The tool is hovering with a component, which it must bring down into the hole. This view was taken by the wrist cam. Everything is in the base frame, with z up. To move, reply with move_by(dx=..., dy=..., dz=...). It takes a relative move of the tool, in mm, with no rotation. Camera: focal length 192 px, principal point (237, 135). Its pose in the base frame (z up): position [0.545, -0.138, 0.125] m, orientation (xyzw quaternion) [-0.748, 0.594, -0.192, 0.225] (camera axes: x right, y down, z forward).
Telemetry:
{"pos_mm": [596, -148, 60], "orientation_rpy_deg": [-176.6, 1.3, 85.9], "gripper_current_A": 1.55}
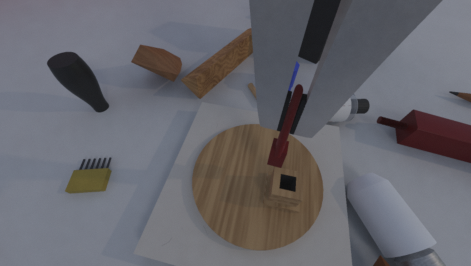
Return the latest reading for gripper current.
1.55 A
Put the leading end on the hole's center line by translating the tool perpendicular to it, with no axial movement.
move_by(dx=-9, dy=-8, dz=0)
